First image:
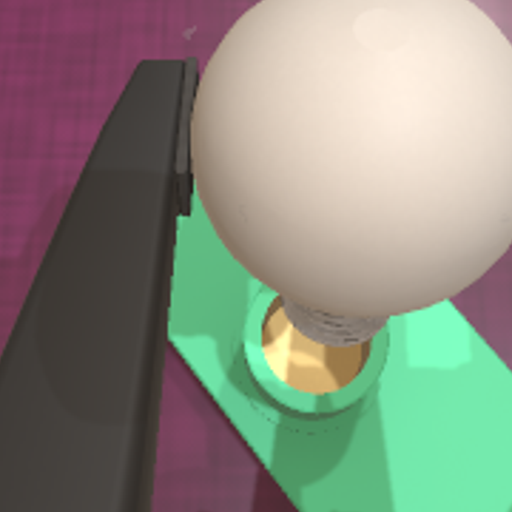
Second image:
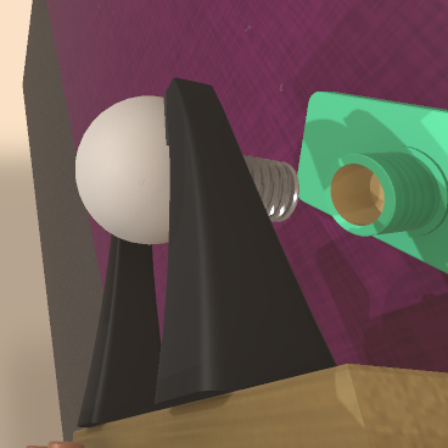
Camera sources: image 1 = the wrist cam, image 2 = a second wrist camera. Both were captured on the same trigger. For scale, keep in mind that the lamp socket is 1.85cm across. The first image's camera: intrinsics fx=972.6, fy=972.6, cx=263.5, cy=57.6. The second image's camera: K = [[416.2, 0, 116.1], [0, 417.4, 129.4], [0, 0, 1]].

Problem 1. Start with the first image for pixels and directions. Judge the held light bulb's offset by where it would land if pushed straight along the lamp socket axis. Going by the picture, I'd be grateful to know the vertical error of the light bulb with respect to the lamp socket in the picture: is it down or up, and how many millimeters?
Up, 2.0 mm
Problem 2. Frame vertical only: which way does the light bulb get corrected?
Toward the bottom
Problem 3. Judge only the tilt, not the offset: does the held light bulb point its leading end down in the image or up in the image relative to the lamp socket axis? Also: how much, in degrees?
Down, 14 degrees
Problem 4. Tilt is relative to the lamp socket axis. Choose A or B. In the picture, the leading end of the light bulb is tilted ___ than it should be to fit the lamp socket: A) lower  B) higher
A
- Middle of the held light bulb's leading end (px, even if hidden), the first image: x=336, y=292
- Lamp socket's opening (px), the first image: x=316, y=335
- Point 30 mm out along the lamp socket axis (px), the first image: x=329, y=302
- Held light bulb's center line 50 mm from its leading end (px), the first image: x=372, y=80
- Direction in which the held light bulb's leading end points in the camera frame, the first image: [-0.01, 0.62, 0.78]
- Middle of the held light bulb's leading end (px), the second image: x=281, y=192
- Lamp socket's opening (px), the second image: x=355, y=194
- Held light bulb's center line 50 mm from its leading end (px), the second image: x=107, y=161
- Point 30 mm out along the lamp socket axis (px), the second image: x=273, y=201
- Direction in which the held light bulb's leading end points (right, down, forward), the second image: [0.97, 0.18, 0.18]
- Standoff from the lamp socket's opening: 27.0 mm
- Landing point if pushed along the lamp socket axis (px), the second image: x=354, y=186
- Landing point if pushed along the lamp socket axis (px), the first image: x=323, y=323
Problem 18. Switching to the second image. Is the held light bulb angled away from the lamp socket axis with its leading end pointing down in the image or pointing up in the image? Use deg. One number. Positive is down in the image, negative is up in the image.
+13
